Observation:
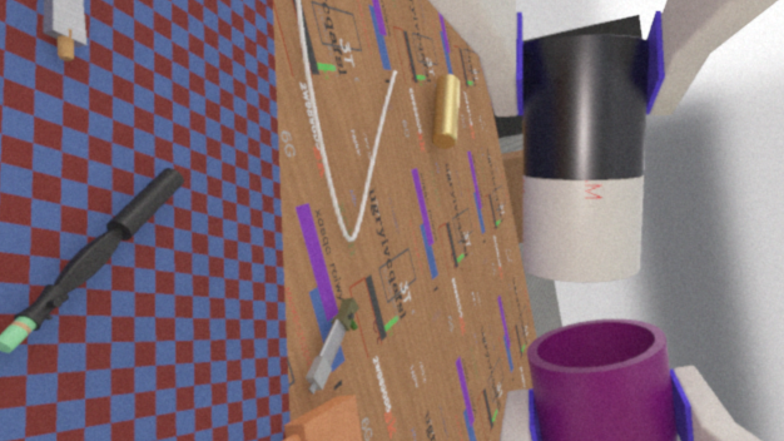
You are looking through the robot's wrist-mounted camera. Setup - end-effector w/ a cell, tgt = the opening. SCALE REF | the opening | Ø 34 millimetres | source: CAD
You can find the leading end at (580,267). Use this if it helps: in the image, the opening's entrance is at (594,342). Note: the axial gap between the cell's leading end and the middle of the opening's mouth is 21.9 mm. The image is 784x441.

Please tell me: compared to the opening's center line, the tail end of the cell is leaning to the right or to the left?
Right

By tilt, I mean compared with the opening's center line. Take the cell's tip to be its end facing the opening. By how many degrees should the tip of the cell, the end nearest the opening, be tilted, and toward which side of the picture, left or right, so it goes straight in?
9.2° to the right
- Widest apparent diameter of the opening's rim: 119 px
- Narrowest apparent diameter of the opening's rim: 44 px
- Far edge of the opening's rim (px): (591,323)
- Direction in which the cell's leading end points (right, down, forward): [0.01, 0.97, 0.22]
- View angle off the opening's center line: 68.5°
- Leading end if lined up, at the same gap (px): (584,270)
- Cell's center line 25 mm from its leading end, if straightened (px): (568,181)
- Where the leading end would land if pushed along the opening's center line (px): (591,339)
